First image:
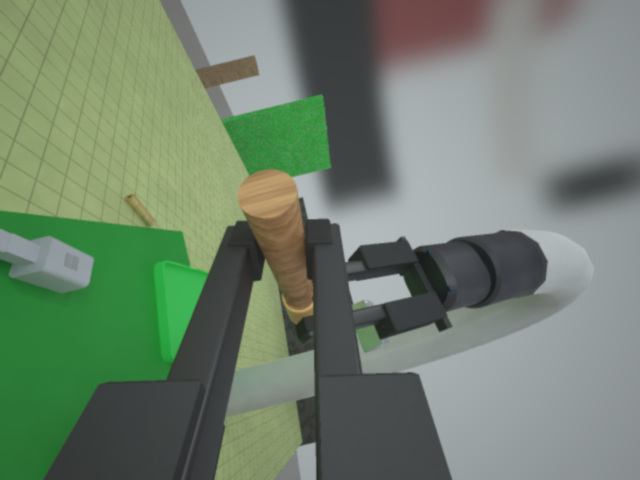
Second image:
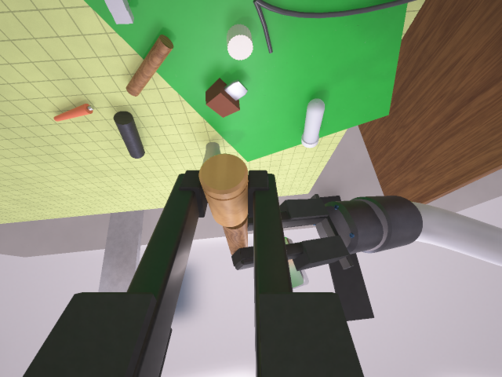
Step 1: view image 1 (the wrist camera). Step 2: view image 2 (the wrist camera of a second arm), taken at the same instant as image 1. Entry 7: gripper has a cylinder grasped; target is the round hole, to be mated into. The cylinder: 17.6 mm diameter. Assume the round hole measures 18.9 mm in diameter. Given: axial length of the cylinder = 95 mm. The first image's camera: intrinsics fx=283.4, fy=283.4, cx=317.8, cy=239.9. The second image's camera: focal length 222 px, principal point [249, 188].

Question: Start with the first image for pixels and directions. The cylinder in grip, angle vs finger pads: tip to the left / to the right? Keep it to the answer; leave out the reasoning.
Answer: Right
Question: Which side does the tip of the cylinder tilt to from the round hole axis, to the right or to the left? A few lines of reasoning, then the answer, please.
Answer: Tip at [298, 292]
50 mm back along its center line: [287, 257]
If it were straight, that would be at [290, 256]
The difference has a component of 3.1 px to the left
At about 2.31 px/mm, that's 3.1 / 2.31 = 1.3 mm
Its tail end leans asin(1.3 / 50) = 1° that way, so its tip points to the right
So: Right
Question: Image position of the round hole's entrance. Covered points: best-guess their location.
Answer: [299, 295]
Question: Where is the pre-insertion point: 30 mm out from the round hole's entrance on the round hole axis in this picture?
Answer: [295, 278]
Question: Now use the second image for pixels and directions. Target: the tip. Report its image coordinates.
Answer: [233, 216]
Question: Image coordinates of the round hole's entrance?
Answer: [230, 209]
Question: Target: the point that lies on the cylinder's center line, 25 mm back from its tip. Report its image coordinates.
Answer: [235, 228]
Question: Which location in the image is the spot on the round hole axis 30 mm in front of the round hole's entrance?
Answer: [233, 227]
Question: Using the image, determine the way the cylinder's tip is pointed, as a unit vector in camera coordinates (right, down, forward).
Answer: [0.01, -0.48, -0.88]
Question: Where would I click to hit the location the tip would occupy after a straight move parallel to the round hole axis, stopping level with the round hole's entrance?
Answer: [232, 208]
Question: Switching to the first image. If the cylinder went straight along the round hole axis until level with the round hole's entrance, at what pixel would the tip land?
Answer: [299, 297]
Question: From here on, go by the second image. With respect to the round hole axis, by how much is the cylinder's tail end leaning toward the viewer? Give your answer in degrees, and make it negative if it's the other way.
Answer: -2
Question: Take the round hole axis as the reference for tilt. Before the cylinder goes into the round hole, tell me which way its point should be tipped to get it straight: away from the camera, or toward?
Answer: Away
